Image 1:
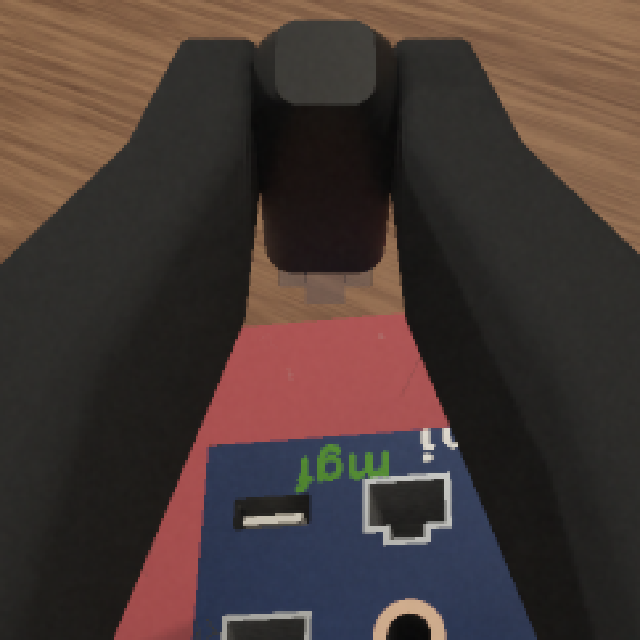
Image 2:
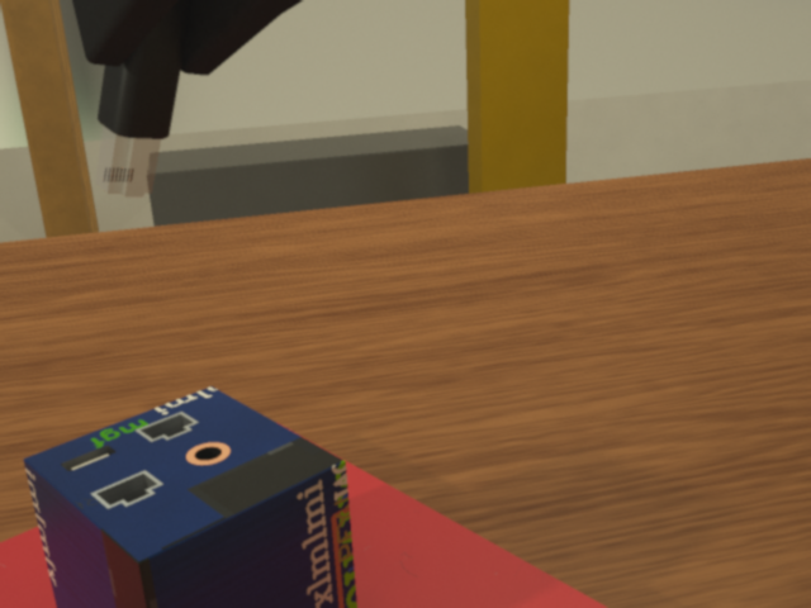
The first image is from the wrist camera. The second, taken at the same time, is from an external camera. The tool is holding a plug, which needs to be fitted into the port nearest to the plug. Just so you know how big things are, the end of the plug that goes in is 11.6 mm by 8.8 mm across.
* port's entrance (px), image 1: (407, 502)
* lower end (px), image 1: (325, 262)
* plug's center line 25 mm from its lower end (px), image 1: (325, 188)
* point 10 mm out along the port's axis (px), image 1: (396, 474)
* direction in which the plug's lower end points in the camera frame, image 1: [0.00, 0.49, 0.87]
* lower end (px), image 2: (123, 188)
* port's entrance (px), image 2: (167, 426)
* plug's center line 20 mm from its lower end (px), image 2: (136, 108)
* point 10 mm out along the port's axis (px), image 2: (161, 392)
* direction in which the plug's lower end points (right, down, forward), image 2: [-0.27, 0.89, 0.38]
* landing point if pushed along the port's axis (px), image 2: (161, 422)
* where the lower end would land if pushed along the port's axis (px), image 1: (406, 484)
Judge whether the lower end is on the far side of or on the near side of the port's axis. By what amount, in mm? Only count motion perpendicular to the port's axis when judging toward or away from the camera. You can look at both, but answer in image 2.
3 mm to the far side
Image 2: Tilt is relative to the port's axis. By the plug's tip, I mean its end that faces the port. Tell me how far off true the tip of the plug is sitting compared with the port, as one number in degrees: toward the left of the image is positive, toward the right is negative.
16°
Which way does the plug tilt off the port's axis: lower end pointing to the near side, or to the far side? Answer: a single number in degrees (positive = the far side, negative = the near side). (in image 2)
+8
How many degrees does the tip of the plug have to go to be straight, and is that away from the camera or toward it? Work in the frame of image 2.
8°, toward the camera
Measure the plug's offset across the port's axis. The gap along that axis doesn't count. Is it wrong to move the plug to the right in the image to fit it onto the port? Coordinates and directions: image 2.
No
